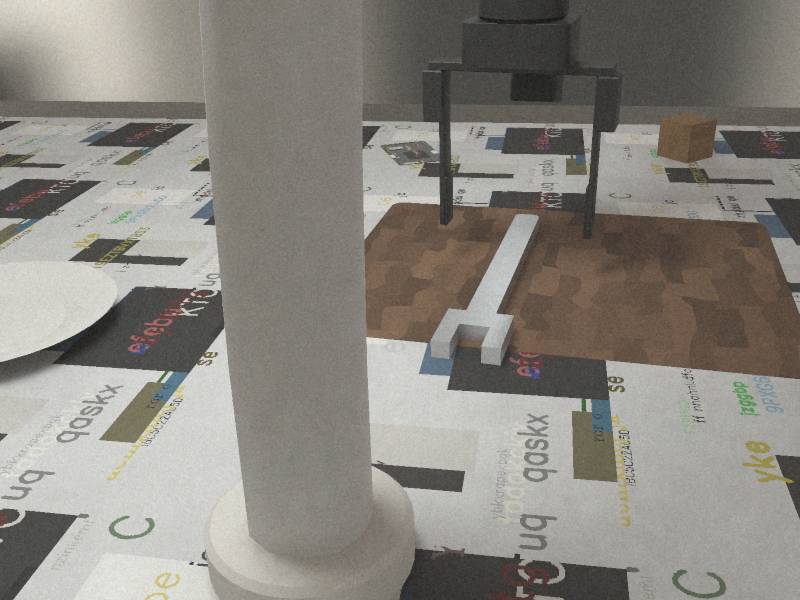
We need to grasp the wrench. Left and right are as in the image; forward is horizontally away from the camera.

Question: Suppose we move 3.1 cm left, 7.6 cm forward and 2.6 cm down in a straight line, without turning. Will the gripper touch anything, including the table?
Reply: Yes.
